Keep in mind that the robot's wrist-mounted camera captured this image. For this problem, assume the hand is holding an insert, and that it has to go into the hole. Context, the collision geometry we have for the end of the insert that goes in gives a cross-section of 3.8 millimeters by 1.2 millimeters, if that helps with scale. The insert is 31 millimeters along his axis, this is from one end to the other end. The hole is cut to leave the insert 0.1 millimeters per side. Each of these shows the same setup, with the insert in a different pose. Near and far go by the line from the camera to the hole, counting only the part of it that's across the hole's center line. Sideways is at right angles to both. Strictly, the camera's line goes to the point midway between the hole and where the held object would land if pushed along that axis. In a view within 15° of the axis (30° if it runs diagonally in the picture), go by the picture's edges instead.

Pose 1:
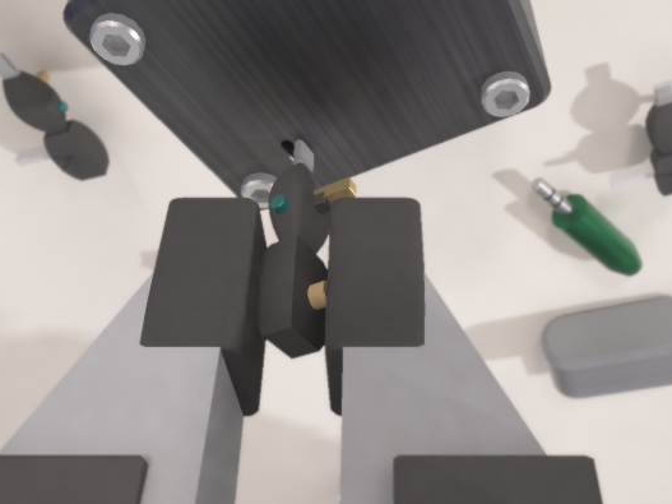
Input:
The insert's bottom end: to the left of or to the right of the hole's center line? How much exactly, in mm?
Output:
Right, 1.7 mm
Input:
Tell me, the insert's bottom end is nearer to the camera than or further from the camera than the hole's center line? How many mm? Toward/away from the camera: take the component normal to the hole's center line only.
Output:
Nearer, 1.3 mm
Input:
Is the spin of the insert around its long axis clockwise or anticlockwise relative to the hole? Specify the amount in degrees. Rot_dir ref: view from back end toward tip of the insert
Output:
Anticlockwise, 0.1°
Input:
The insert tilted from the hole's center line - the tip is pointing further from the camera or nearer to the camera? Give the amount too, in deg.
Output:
0.0°
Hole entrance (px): (292, 151)
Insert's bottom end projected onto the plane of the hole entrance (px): (304, 145)

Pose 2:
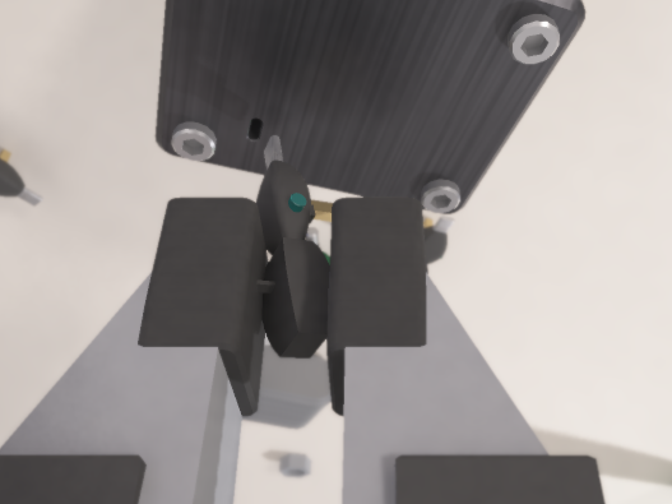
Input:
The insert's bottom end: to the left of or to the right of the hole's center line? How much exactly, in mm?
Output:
Right, 2.5 mm
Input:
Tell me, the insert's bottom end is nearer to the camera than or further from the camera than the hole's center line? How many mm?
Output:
Nearer, 0.8 mm
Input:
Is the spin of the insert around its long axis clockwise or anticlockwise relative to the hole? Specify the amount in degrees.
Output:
Clockwise, 8.6°
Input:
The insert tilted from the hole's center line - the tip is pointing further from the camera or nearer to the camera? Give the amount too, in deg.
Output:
Nearer, 1.5°
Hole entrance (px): (254, 130)
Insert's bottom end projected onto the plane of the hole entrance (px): (273, 129)

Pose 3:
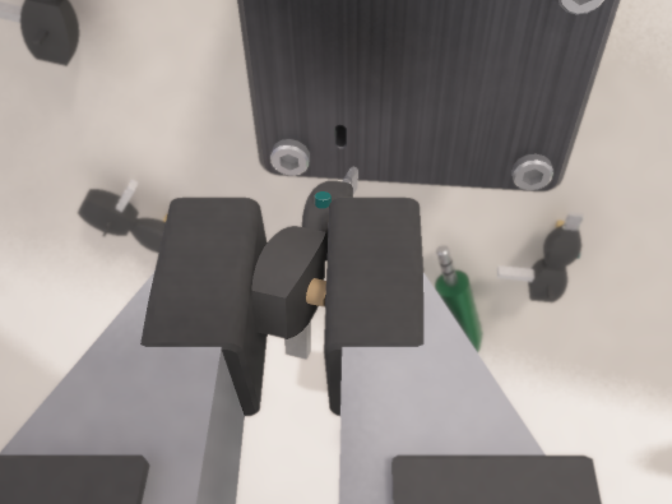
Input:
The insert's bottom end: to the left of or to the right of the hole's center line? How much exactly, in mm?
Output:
Right, 2.8 mm
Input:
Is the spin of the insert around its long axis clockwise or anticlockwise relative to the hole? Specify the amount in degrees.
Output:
Anticlockwise, 0.3°
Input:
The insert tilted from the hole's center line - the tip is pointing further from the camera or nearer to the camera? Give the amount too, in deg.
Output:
Further, 10.1°
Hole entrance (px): (340, 136)
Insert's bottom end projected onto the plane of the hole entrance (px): (359, 138)

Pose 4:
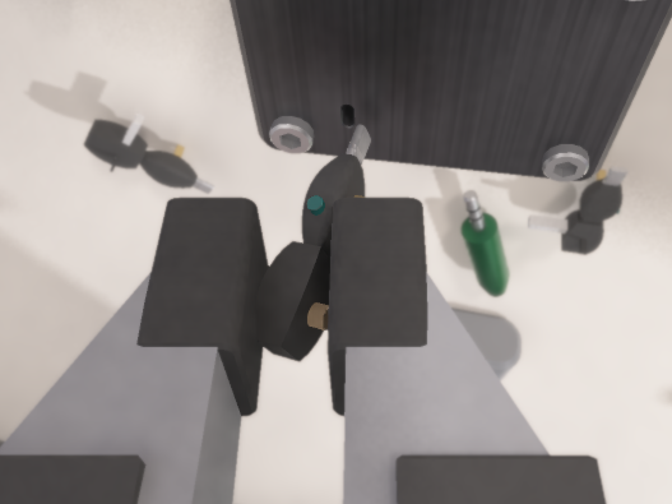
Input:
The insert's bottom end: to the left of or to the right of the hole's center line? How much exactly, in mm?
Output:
Right, 2.6 mm
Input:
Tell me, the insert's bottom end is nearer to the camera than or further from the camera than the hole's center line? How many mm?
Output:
Further, 0.1 mm
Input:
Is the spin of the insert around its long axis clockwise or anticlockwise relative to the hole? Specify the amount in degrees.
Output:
Anticlockwise, 14.1°
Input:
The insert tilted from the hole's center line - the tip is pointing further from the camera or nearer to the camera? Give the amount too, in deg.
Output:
Nearer, 11.5°
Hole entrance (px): (347, 116)
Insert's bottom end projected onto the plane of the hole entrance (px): (366, 120)

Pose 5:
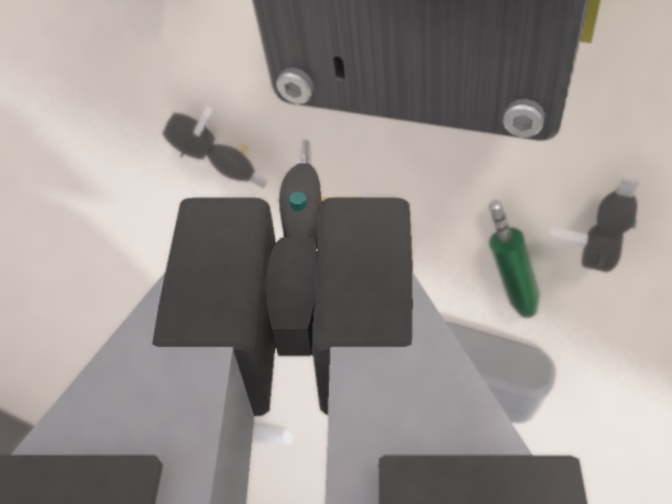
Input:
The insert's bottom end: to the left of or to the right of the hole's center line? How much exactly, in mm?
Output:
Right, 1.4 mm
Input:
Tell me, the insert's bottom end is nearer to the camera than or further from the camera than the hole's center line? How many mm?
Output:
Nearer, 2.6 mm
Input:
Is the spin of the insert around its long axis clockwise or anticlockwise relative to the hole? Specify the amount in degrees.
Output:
Clockwise, 4.6°
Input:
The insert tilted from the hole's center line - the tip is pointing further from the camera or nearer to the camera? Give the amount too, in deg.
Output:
Further, 7.8°
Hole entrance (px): (338, 68)
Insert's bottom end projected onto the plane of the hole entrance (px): (352, 62)

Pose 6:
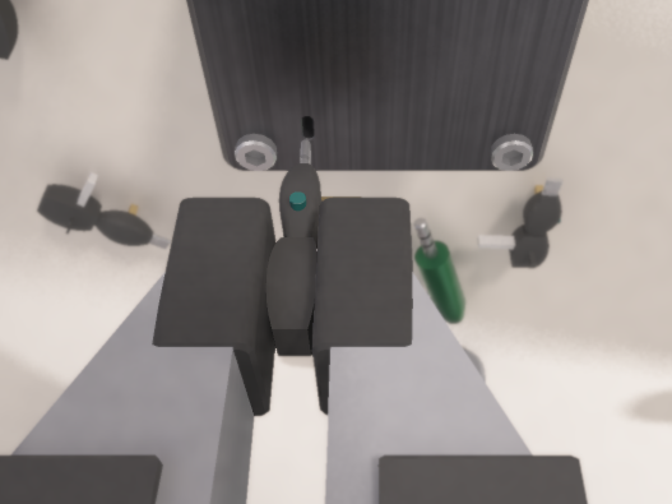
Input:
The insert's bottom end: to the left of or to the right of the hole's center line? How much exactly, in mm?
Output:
0.0 mm
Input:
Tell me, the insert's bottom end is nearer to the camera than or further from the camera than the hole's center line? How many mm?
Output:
0.0 mm
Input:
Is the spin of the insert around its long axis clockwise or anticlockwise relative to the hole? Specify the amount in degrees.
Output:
0.0°
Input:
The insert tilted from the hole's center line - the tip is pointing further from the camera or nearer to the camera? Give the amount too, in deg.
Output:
0.0°
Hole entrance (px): (307, 128)
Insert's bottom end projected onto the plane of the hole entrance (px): (307, 128)
